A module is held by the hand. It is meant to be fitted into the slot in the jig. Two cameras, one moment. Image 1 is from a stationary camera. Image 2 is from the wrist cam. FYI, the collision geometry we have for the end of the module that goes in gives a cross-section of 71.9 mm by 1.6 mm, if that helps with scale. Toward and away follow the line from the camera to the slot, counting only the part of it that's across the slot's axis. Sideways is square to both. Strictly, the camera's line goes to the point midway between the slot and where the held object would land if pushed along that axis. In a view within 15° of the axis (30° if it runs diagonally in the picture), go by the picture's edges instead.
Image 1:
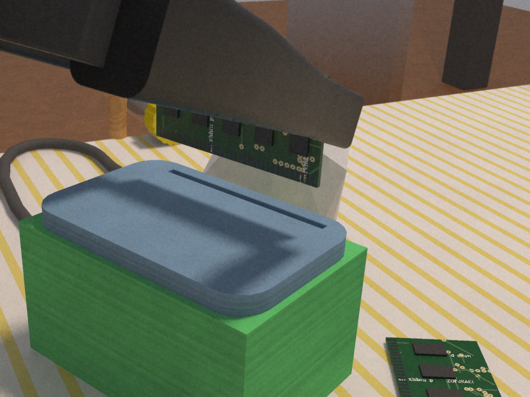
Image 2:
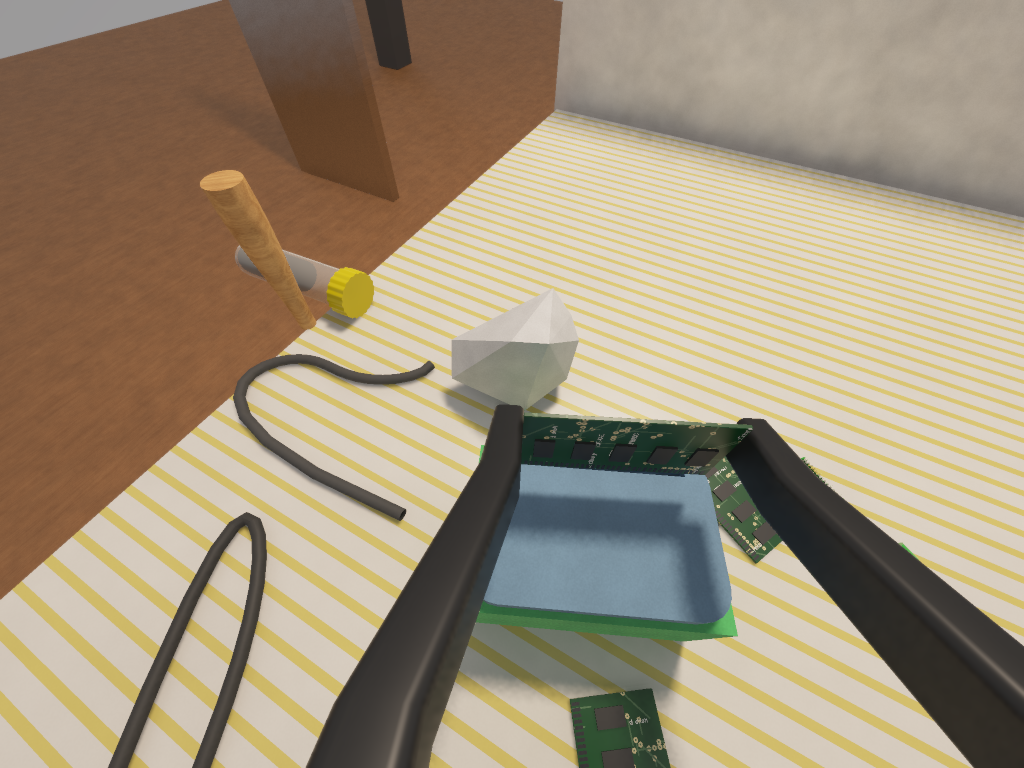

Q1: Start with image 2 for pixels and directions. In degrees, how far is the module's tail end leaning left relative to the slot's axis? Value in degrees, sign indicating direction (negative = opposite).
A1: 0

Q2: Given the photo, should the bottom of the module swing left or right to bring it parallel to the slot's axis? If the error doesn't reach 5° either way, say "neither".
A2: neither

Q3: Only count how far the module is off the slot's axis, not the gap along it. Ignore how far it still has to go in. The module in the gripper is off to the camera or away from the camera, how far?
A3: To the camera, 6 mm.

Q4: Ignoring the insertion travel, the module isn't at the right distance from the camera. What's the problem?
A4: It's too close to the camera.
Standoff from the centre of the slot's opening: 17 mm
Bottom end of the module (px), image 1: (232, 159)
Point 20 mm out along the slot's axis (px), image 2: (609, 446)
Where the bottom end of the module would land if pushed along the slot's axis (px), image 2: (603, 483)
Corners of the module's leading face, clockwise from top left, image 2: (524, 461), (700, 471), (700, 475), (524, 464)
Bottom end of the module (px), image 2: (612, 468)
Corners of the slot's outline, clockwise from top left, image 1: (167, 171), (172, 168), (326, 225), (322, 228)
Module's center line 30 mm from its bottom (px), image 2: (631, 431)
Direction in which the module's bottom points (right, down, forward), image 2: [-0.02, 0.57, 0.82]
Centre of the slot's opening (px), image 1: (241, 196)
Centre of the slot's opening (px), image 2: (600, 466)

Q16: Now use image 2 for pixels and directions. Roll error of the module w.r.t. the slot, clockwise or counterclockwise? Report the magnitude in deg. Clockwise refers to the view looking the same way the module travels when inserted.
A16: Counterclockwise, 1°
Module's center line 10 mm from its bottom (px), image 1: (233, 133)
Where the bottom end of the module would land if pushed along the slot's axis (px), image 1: (230, 203)
